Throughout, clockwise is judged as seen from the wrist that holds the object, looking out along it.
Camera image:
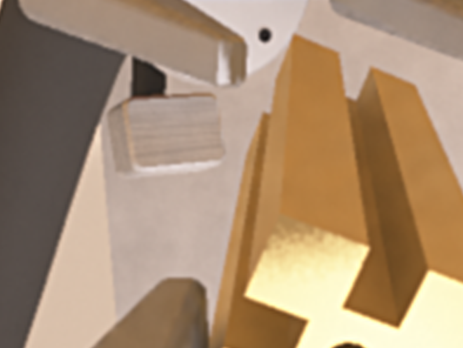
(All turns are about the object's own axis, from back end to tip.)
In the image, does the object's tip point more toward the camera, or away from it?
Away

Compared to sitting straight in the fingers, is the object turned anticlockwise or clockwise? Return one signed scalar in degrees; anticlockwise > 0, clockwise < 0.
-22

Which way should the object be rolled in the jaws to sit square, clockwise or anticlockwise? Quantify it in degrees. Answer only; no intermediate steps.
Anticlockwise, 22 degrees
